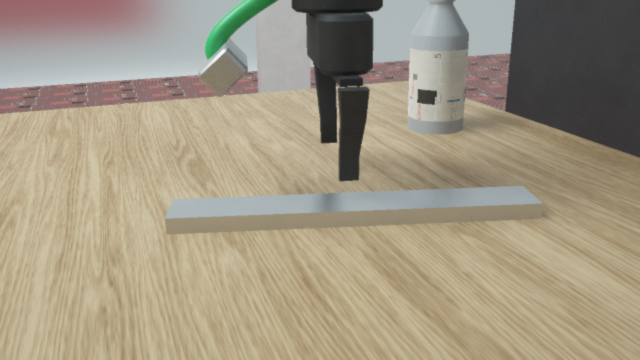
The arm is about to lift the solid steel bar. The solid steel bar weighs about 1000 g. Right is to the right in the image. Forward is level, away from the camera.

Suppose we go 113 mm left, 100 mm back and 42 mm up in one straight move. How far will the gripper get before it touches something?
All the way
